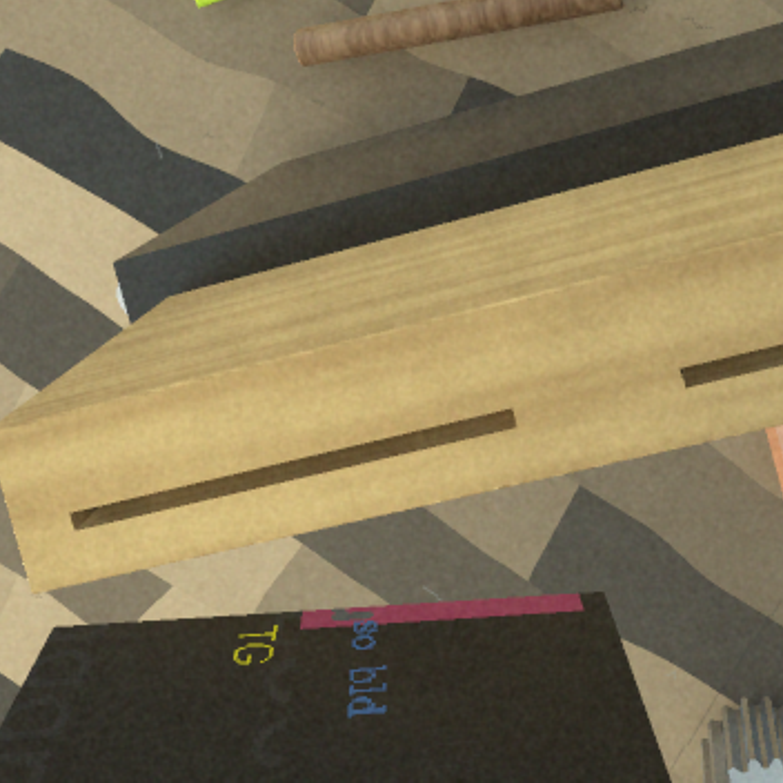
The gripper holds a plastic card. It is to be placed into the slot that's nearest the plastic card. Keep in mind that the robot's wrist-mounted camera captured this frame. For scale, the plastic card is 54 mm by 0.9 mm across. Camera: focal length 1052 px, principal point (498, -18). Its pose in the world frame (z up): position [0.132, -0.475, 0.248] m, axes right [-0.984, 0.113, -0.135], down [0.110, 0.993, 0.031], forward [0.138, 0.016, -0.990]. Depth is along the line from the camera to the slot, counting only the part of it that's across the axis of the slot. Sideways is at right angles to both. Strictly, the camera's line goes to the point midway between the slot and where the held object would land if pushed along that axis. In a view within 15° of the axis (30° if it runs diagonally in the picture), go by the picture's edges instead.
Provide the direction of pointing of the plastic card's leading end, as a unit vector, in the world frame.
[0.24, 0.02, -0.97]

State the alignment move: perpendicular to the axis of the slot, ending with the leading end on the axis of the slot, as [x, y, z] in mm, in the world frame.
[9.8, -6.8, 0.0]

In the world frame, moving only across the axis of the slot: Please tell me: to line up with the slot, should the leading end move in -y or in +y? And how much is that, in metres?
-y, 0.0068 m

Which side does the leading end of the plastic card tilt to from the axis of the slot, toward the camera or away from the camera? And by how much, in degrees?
Away, 9 deg

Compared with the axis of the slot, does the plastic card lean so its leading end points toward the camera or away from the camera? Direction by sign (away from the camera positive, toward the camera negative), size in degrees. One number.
9

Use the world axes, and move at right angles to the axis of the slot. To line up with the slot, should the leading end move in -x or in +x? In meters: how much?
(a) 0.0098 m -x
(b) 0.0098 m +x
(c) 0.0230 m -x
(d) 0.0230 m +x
b

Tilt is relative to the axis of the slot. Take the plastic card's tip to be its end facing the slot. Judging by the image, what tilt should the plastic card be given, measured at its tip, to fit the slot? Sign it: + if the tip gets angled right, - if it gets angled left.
11°

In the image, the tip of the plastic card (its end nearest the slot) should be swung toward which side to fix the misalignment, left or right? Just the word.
right

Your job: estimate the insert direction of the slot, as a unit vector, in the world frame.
[0.00, 0.00, -1.00]

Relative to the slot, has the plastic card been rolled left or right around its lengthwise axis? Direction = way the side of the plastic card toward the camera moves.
Right

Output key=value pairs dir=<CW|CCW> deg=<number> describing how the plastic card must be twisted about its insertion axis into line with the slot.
dir=CCW deg=16
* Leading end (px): (336, 612)
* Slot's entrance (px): (286, 471)
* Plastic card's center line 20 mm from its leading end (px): (322, 757)
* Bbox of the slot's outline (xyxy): [70, 408, 516, 530]
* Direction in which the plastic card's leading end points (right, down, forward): [-0.10, 0.01, 0.99]
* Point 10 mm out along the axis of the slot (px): (254, 518)
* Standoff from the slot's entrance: 0.0156 m
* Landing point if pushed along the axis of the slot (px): (375, 526)
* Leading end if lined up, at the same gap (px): (234, 547)
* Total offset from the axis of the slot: 0.0119 m
